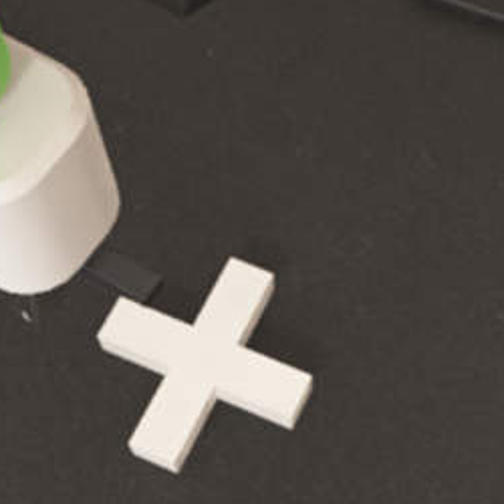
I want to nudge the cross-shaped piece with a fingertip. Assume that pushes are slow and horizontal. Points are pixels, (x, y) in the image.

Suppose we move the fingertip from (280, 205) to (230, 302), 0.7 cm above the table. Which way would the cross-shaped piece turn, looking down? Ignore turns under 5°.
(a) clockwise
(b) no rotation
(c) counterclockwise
b
